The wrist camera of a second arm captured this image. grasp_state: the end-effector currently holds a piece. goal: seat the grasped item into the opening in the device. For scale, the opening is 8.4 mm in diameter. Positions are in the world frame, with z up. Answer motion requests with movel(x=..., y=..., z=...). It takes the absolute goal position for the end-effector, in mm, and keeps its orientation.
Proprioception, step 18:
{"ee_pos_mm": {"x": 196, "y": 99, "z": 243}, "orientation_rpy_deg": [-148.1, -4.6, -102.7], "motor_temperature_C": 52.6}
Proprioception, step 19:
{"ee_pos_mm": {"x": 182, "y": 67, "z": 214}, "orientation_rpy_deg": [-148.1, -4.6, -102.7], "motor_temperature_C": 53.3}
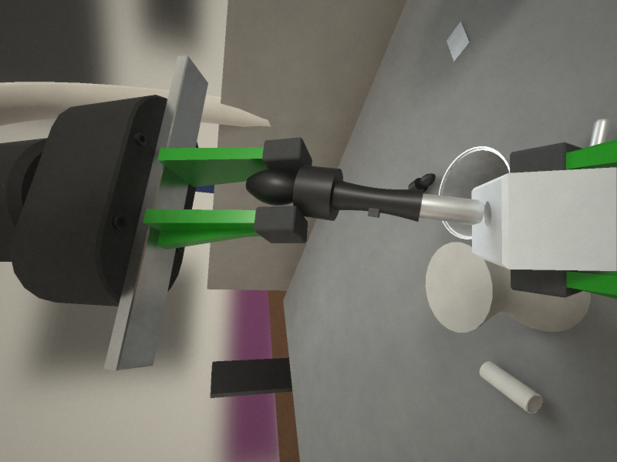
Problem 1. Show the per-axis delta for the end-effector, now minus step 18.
{"x": -14, "y": -32, "z": -29}
